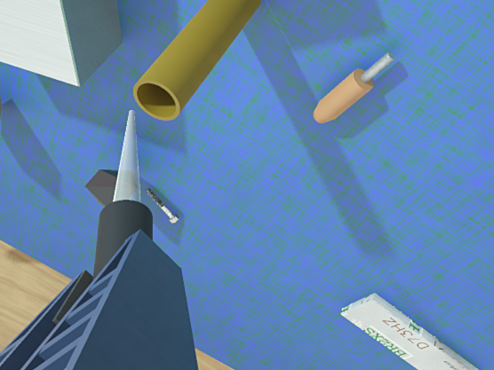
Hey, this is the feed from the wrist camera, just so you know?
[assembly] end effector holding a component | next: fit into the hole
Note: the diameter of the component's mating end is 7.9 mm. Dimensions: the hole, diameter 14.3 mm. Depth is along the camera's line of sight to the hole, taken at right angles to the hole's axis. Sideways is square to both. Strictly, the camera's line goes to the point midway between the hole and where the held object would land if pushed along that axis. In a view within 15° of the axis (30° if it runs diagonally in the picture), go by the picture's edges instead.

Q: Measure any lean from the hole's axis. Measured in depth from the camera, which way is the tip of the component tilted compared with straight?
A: Away from the camera
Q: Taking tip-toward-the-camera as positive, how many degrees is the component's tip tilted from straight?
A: -23 degrees
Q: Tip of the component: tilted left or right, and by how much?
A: Left by 19°
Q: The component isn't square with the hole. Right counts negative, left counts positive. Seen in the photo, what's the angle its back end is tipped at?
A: -19°
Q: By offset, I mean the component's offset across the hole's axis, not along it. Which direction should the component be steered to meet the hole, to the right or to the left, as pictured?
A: It should be steered to the right.
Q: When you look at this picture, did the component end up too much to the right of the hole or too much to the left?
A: left
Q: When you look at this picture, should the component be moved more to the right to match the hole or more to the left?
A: right
